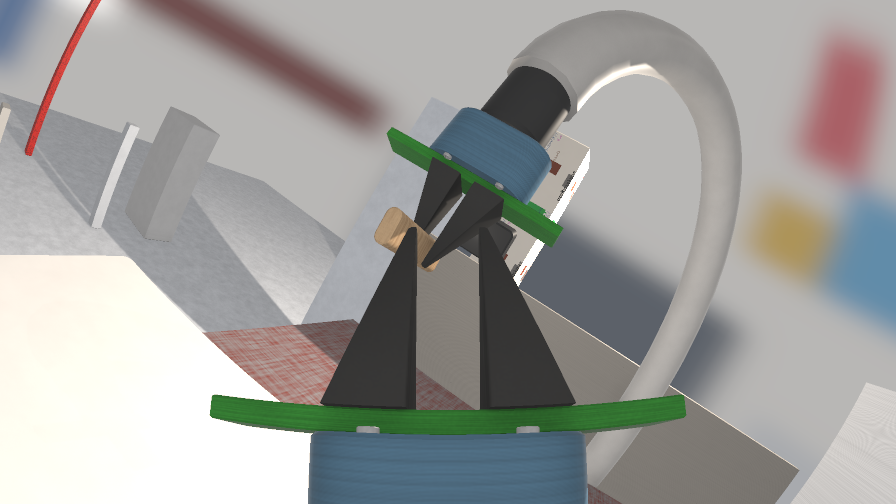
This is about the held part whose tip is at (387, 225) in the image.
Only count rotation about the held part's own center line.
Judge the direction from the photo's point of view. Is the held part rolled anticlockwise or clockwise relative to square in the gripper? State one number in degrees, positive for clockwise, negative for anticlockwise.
-6
